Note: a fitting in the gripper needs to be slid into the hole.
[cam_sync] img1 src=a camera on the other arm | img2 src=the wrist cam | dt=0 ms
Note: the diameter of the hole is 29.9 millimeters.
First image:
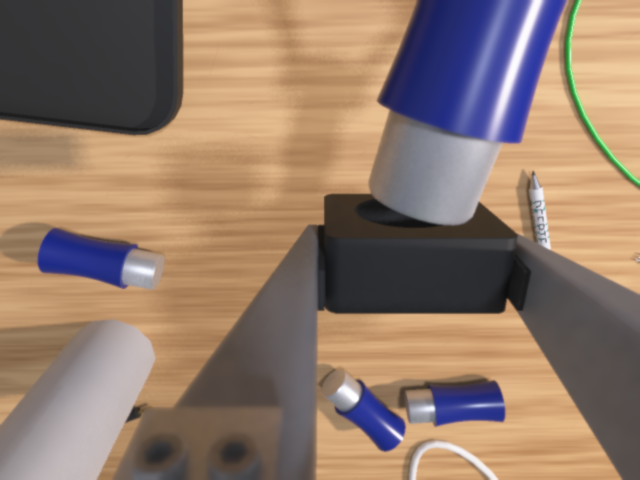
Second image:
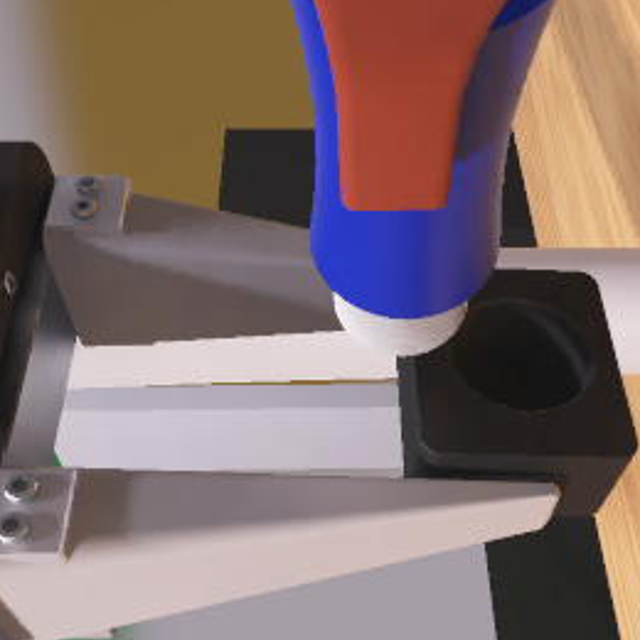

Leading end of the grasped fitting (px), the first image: (418, 201)
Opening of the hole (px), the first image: (405, 210)
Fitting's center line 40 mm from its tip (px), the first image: (480, 26)
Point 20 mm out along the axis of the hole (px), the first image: (409, 146)
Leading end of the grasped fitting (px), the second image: (400, 300)
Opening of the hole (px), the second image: (522, 351)
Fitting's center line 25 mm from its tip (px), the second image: (406, 218)
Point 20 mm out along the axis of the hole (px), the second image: (548, 280)
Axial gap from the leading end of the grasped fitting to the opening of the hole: 11 mm
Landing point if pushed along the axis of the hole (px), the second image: (394, 339)
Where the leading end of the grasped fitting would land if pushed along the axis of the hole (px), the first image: (414, 243)
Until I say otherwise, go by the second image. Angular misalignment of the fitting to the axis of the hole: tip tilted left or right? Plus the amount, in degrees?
Right, 1 deg
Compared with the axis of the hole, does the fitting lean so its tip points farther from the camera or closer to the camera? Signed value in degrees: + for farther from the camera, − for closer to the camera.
14
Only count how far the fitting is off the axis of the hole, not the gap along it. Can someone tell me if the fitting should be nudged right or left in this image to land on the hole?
It should be nudged right.
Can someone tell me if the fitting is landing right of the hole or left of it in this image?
It's landing left of it.
